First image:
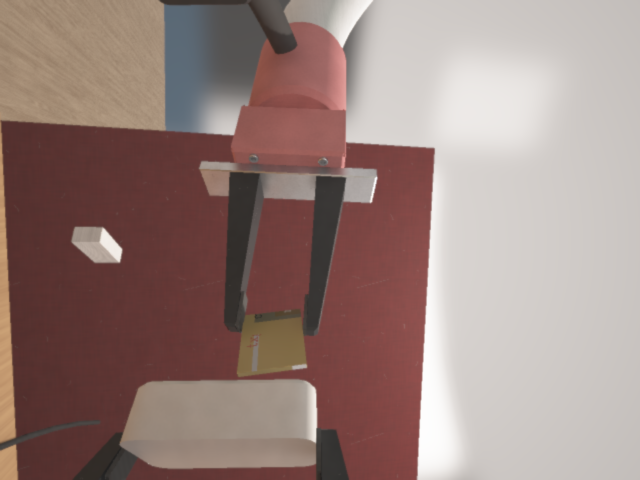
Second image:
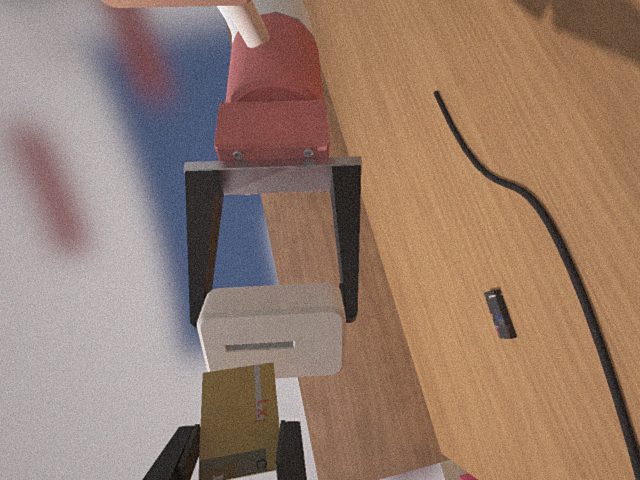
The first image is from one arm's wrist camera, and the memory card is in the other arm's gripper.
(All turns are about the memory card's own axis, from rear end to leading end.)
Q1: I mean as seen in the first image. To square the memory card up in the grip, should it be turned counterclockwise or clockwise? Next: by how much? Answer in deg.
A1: clockwise, 6°
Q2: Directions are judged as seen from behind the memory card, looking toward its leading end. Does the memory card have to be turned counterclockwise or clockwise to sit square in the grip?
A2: counterclockwise
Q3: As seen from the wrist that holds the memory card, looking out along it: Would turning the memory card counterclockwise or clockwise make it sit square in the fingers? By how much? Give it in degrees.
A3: counterclockwise, 6°
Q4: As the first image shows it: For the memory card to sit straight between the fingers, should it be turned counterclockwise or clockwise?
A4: clockwise
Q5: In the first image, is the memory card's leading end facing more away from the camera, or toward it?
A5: toward
